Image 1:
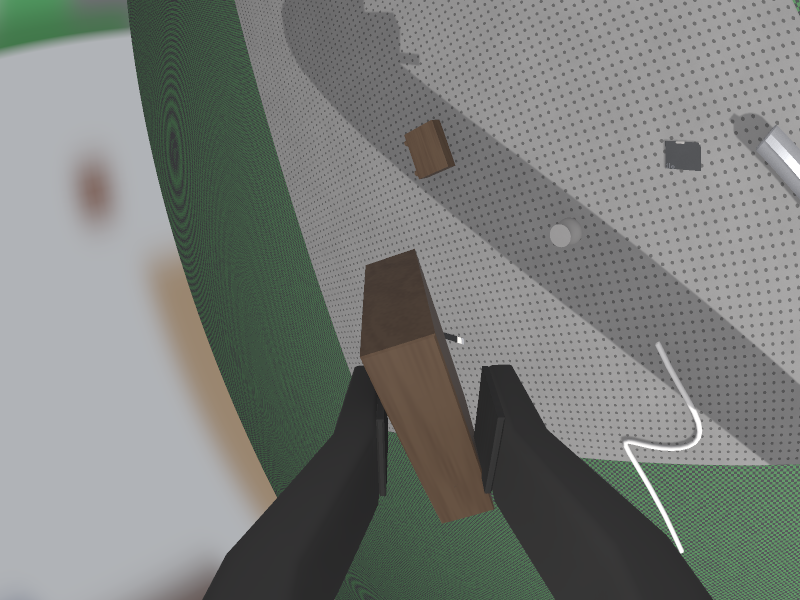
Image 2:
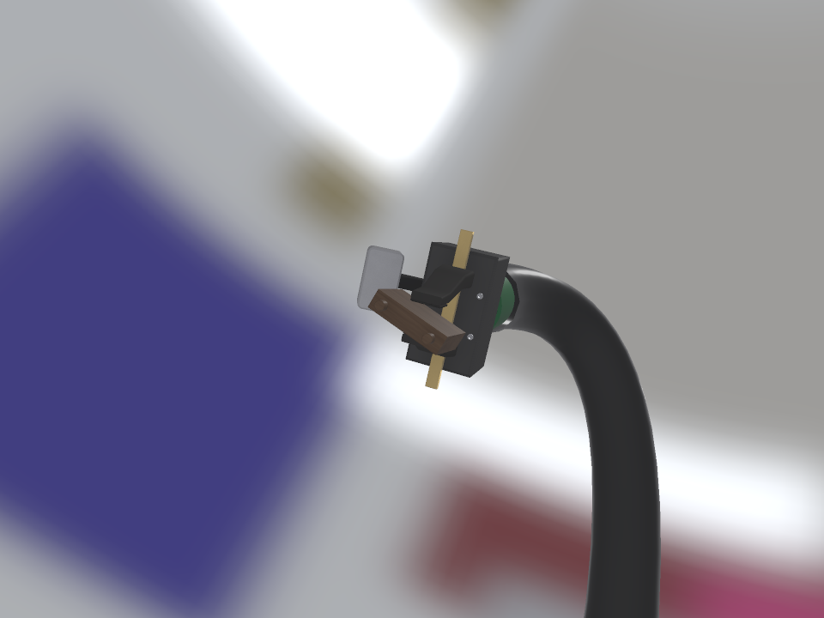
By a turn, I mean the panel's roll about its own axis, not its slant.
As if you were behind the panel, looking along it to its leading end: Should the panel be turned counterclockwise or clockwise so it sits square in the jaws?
Clockwise
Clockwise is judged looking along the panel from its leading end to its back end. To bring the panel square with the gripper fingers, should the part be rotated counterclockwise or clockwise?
Counterclockwise
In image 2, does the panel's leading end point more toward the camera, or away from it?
Toward
